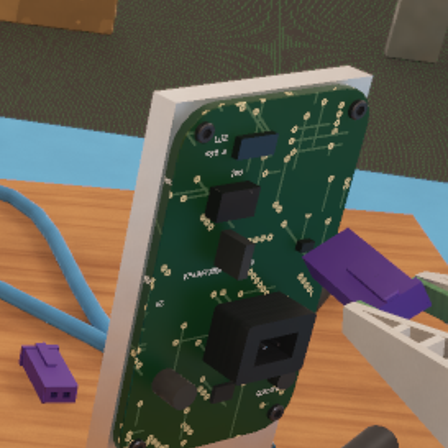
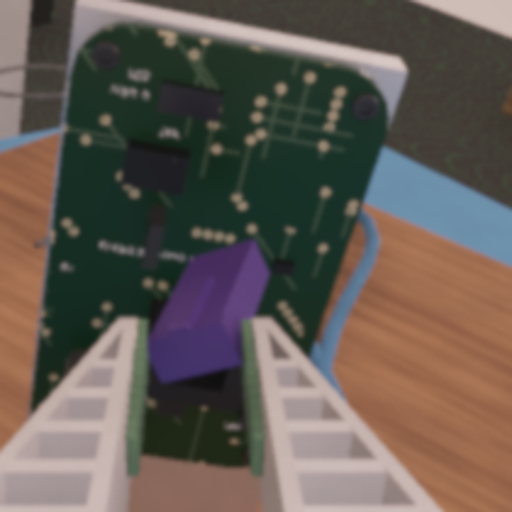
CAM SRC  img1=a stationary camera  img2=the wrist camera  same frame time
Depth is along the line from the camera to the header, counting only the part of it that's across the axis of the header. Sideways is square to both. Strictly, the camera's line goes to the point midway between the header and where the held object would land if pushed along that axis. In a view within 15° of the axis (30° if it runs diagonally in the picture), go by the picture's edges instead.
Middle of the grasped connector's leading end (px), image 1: [329, 251]
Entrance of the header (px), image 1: [276, 349]
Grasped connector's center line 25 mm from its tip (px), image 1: [394, 307]
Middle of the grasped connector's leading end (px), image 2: [230, 264]
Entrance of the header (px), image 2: [195, 373]
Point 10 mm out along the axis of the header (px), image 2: [195, 407]
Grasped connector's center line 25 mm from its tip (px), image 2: [193, 347]
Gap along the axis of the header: 7.0 mm
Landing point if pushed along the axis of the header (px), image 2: [229, 244]
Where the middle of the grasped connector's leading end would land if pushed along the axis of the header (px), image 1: [305, 238]

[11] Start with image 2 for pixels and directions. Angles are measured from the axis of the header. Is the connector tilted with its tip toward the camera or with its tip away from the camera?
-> It's tilted 2.3° with its tip away from the camera.

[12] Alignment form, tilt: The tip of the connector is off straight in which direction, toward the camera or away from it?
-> The tip is off straight by 2.3° away from the camera.

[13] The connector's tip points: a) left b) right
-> b

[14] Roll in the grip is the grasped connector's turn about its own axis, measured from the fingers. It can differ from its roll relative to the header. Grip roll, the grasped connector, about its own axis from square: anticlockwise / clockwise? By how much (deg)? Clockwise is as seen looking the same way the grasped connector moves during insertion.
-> Anticlockwise, 24.9°

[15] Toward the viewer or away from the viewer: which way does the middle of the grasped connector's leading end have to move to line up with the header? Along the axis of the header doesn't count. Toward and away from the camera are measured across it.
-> Away

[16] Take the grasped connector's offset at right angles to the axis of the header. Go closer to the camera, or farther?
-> Farther.

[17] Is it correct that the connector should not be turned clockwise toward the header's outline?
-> No
